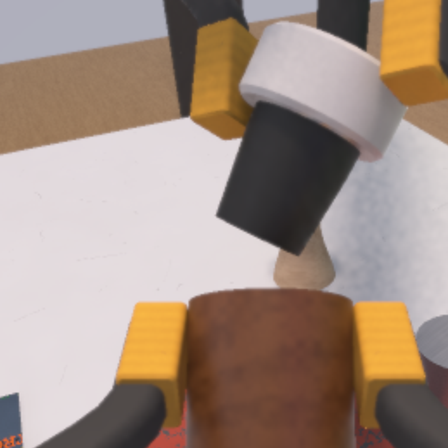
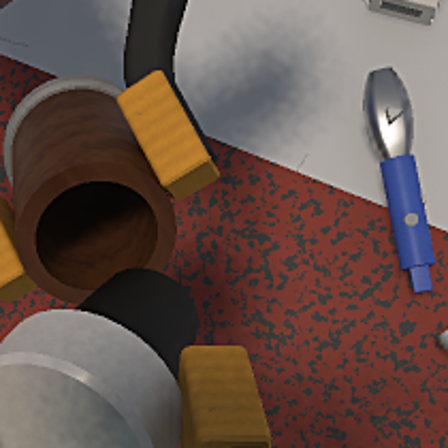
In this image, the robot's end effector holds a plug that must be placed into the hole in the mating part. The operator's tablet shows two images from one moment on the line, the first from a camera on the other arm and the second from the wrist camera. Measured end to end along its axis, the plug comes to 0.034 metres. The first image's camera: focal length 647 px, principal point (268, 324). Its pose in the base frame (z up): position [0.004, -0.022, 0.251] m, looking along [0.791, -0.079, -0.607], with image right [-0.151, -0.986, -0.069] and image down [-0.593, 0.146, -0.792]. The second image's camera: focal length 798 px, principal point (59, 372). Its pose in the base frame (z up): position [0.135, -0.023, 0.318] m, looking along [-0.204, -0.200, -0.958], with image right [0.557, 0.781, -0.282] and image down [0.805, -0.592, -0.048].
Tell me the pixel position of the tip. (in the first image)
(257, 236)
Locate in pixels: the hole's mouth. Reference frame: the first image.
(270, 303)
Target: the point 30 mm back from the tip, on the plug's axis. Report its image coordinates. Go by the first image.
(329, 84)
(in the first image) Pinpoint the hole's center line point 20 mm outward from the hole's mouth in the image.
(270, 190)
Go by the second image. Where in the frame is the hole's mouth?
(96, 238)
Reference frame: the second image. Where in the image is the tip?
(148, 315)
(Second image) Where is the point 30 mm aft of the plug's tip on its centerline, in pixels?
(66, 428)
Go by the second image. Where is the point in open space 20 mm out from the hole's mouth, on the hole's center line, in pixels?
(111, 303)
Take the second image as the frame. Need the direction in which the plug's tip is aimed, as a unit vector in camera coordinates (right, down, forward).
[0.45, -0.57, 0.69]
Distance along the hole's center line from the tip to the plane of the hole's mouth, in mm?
14.4 mm
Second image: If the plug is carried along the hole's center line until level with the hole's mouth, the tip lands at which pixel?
(135, 268)
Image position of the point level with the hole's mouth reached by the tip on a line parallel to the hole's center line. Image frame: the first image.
(257, 312)
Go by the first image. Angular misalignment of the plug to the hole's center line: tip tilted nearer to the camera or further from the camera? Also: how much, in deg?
Further, 18°
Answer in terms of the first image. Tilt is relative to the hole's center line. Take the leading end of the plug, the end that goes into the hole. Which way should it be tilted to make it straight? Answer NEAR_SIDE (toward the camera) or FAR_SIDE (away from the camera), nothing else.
NEAR_SIDE
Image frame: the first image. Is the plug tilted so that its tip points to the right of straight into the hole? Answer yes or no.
no
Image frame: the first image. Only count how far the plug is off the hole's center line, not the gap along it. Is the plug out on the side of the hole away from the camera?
Yes
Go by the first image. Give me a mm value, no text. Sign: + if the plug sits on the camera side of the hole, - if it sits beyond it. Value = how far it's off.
-9.2
